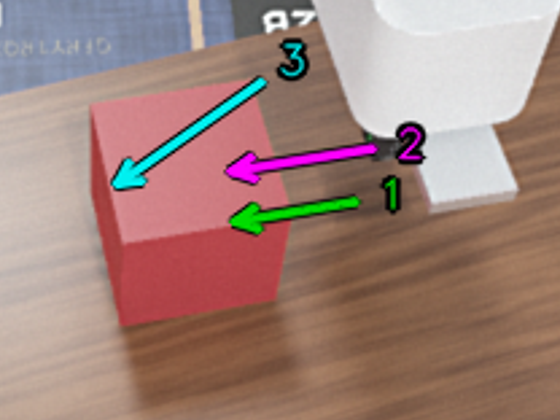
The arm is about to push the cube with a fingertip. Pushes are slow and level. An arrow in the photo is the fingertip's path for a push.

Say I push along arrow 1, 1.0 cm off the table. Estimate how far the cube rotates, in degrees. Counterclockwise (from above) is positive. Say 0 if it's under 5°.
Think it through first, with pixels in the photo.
The push goes from (355, 201) to (235, 221).
In the photo, it goes mostly left.
The center of mass is at (184, 203). Projected to the push's height, it's at (182, 229).
The push's line passes through the center of mass.
Pushing left, through the center of mass, slides it with almost no turn.
Answer: 0
